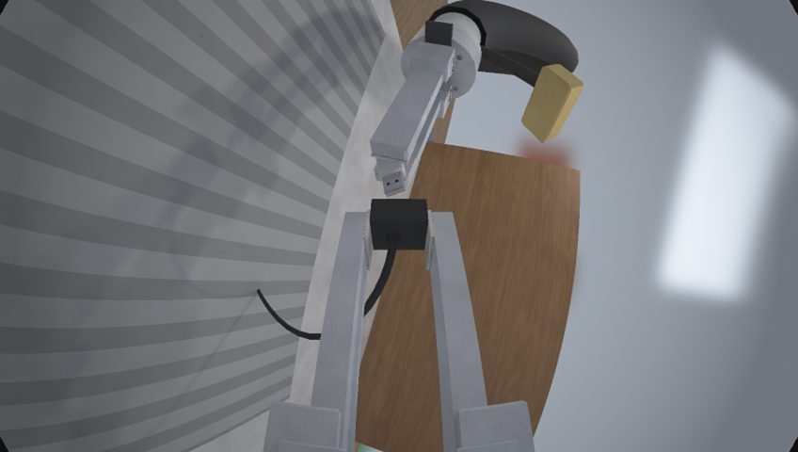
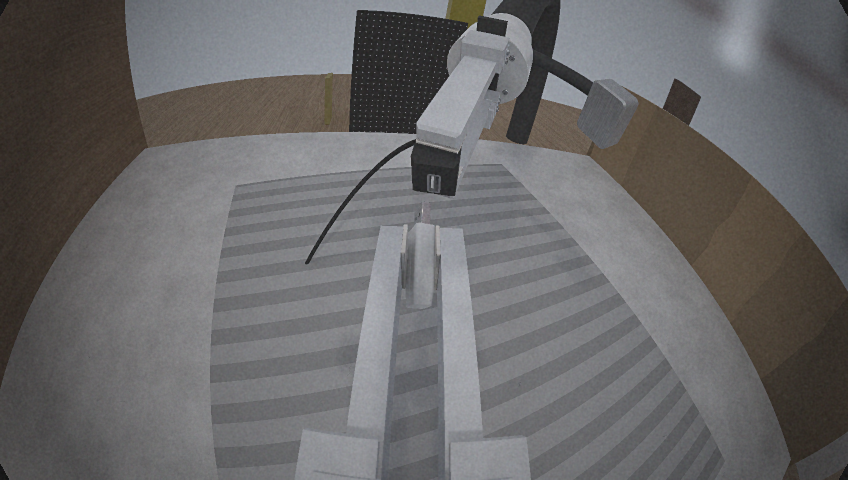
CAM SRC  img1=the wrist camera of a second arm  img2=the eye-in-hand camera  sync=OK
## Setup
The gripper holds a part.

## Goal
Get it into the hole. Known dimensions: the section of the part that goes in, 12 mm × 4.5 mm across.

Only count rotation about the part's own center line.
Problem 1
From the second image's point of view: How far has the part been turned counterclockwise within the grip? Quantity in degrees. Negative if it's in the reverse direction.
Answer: -19
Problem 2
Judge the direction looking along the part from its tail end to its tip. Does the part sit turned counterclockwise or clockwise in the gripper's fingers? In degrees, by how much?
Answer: 19° clockwise
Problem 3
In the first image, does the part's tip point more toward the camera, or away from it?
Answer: toward
